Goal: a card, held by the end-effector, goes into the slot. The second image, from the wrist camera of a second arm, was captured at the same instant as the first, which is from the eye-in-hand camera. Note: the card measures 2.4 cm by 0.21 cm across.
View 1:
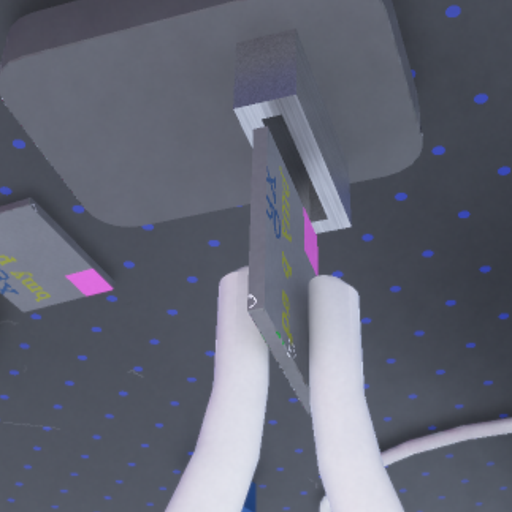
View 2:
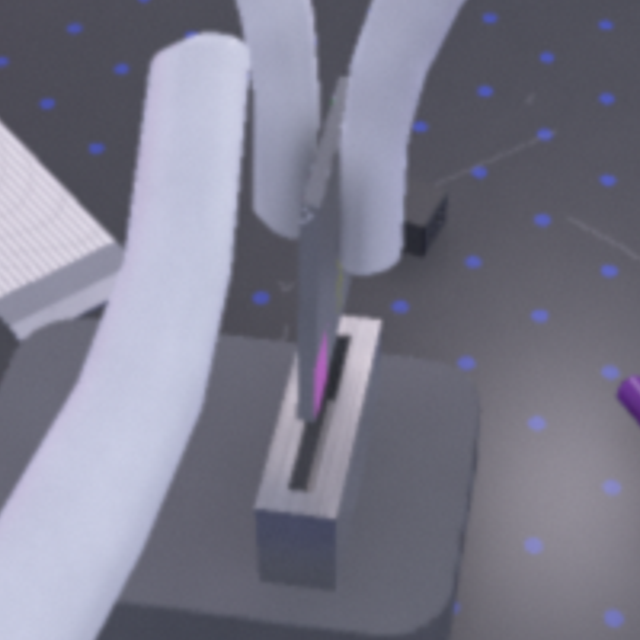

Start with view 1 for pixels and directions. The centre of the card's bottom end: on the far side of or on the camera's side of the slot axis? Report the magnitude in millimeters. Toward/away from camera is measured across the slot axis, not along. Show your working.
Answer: View 1: leading end at (287, 185), slot at (296, 172)
View 2: leading end at (324, 350), slot at (321, 409)
Let g be the gap along the axis, d the offset away from view 1's camera, and s the offset to the right in view 1
s ≈ -1.5 mm
In view 1 it looks 1.9 mm out along the axis: 0.75 g + 0.66 d = 1.9
In view 2 it looks 6.9 mm out along the axis: 0.66 g - 0.66 d - 0.36 s = 6.9
Solving: g = 5.9 mm, d = -3.8 mm
Final answer: Camera's side, 3.8 mm
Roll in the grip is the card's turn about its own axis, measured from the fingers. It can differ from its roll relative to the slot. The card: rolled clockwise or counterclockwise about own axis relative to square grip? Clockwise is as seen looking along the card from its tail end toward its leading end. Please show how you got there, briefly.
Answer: Across its leading end, its midline runs from (280, 186) to (293, 183)
Square in the fingers, that would run from (280, 184) to (294, 186)
So it's rolled about 29° counterclockwise
Final answer: Counterclockwise
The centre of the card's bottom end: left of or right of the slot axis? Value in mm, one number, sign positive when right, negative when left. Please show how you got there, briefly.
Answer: Leading end at (287, 185), slot at (296, 172)
Gap along the axis ≈ 5.9 mm
Pushed straight in, it lands at (287, 155)
Its miss has a component of 9.7 px left
Scale that way ≈ 6.58 px/mm
Offset = 9.7 / 6.58 = 1.5 mm
Final answer: -1.5
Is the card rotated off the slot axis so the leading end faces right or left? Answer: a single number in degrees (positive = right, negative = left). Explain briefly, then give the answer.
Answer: Leading end at (287, 185)
30 mm back along its center line: (287, 352)
If it were straight, that would be at (287, 361)
The difference has a component of 0.2 px left
At about 7.79 px/mm, that's 0.2 / 7.79 = 0.0 mm
Its tail end leans asin(0.0 / 30) = 0° that way
Final answer: 0
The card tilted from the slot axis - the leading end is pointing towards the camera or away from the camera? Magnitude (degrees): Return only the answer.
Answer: Away, 4 degrees
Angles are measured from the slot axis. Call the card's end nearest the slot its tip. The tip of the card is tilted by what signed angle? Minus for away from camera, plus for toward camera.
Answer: -4°
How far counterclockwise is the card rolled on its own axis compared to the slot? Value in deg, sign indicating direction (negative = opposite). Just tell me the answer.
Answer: 0
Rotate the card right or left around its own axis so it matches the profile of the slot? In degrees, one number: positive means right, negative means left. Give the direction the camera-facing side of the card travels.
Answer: 0
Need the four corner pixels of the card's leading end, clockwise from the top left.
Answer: (253, 128), (267, 124), (317, 235), (304, 238)
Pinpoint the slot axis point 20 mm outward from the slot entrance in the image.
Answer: (297, 278)
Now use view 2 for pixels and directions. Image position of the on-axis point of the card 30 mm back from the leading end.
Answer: (330, 151)
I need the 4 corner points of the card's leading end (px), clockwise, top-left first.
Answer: (333, 284), (349, 286), (314, 423), (296, 421)
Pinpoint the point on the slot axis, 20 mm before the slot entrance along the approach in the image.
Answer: (318, 292)
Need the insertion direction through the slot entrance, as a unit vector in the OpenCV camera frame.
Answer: [-0.03, 0.77, 0.64]
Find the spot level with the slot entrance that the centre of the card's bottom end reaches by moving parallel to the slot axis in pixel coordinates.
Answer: (324, 383)
